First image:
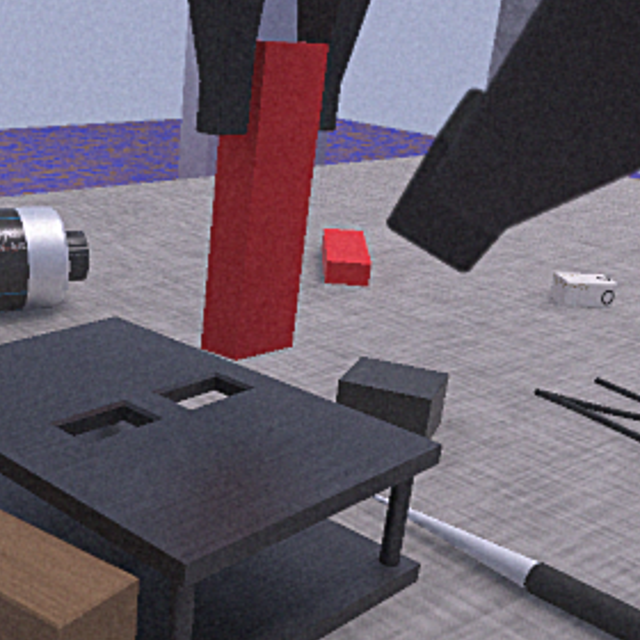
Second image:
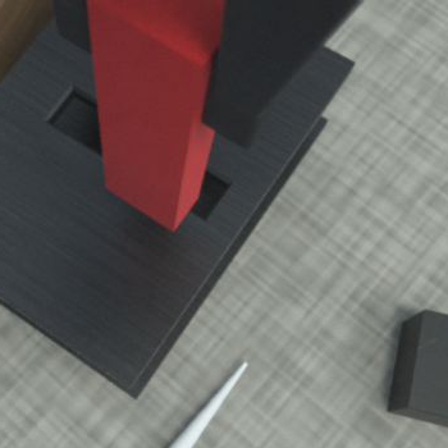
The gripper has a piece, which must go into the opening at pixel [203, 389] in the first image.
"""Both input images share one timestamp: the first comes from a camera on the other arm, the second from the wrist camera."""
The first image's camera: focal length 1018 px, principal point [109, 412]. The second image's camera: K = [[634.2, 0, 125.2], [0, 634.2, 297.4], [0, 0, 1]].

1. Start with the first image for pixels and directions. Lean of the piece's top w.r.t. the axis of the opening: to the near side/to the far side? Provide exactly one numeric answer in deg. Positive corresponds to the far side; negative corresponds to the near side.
3
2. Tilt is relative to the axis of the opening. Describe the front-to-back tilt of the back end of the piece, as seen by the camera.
Leaning away from the camera
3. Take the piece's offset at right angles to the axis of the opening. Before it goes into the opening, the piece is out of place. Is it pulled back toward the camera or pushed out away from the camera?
Pulled back
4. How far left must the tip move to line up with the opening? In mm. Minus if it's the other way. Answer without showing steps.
9.9
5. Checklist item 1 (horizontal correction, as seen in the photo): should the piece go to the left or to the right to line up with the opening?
Left
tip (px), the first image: [246, 347]
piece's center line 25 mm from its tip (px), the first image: [257, 246]
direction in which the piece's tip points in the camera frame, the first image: [-0.05, 0.93, 0.35]
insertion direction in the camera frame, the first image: [-0.04, 0.92, 0.40]
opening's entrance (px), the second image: [183, 179]
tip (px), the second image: [152, 193]
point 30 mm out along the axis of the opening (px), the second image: [186, 126]
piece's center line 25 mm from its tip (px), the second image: [155, 147]
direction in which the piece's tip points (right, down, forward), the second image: [0.01, 0.24, 0.97]
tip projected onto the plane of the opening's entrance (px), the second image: [153, 215]
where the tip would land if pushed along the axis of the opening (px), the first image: [241, 407]
